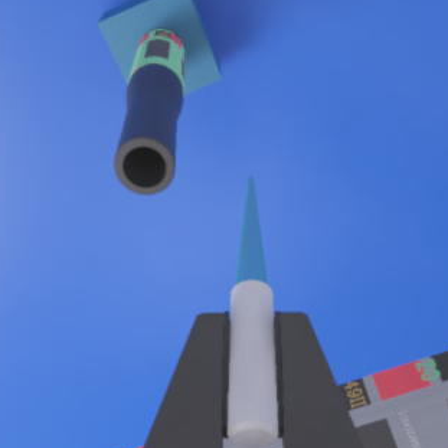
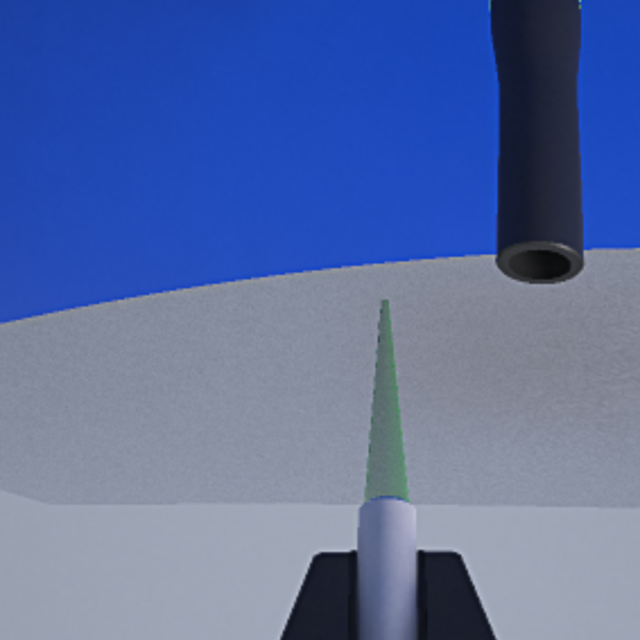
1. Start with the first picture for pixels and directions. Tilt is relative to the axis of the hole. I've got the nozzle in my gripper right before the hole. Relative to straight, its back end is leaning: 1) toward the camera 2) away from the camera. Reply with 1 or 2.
2

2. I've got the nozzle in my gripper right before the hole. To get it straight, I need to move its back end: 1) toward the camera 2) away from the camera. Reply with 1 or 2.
1

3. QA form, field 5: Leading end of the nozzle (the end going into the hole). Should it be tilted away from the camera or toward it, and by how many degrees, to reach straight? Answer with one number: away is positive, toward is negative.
13°

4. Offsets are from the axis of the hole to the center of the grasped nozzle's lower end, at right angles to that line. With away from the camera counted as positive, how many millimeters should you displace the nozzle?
1 mm

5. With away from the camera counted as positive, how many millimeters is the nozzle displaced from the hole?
-1 mm

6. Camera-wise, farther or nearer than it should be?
Nearer

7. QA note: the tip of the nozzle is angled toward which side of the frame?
Right

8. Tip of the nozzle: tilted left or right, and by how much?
Right by 4°

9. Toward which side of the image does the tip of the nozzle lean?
Right

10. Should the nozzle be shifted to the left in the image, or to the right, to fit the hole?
It should be shifted to the left.
